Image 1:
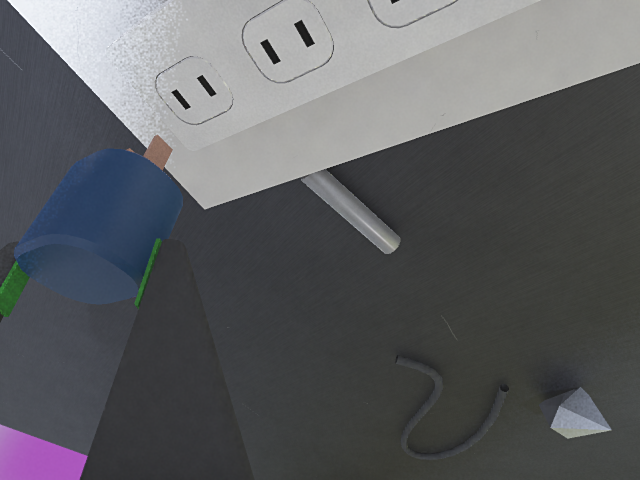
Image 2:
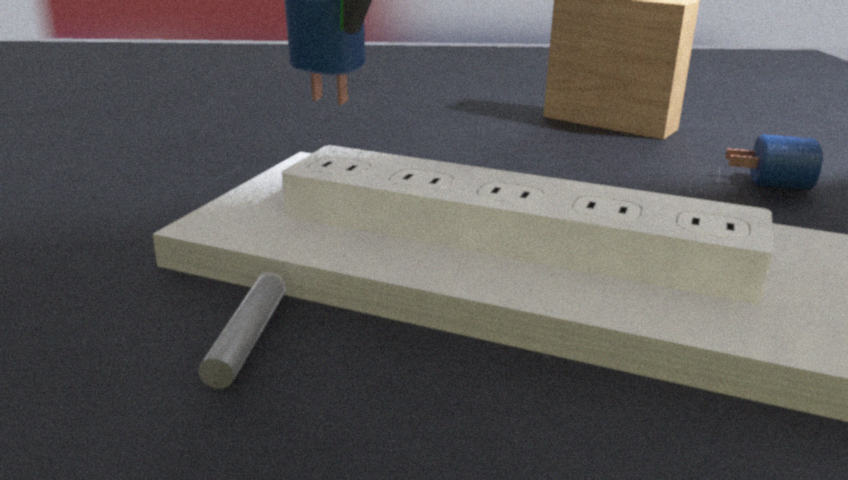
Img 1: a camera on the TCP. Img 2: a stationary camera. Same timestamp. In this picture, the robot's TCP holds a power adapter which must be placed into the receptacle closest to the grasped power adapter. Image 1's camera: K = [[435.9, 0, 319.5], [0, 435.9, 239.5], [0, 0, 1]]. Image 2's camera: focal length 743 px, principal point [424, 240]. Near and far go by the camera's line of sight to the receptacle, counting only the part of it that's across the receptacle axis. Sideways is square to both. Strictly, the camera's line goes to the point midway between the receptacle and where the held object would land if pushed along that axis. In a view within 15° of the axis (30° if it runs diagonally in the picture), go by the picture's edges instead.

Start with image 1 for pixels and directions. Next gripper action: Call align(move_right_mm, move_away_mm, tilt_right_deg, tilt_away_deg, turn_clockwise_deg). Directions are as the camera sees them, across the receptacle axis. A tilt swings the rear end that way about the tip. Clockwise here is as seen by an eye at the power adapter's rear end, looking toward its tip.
align(0.2, -3.2, -6, 0, -1)
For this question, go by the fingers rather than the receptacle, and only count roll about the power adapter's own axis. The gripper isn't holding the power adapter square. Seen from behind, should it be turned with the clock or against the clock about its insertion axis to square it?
It should be turned with the clock.
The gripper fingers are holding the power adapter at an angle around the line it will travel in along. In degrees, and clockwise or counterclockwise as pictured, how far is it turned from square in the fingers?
27 degrees, counterclockwise
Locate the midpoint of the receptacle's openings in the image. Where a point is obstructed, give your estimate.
[193, 93]
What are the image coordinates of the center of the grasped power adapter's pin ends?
[149, 148]
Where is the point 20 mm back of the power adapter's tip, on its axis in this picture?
[123, 195]
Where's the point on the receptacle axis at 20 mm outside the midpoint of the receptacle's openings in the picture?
[168, 125]
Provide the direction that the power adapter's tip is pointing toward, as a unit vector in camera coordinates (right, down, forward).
[0.13, -0.79, 0.60]
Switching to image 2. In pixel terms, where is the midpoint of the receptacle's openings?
[339, 166]
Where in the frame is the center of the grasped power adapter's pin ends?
[330, 101]
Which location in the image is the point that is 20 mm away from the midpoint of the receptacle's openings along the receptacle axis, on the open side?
[338, 123]
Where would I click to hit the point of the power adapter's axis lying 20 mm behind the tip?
[327, 56]
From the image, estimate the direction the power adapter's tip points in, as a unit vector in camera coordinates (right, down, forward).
[-0.01, 0.86, 0.51]
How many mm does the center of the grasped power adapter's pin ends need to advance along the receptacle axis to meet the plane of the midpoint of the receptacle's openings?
29.9 mm
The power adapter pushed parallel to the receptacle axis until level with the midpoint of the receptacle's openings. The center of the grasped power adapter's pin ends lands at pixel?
[332, 165]
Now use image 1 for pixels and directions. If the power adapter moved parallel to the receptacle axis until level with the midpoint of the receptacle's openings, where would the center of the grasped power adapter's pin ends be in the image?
[188, 98]
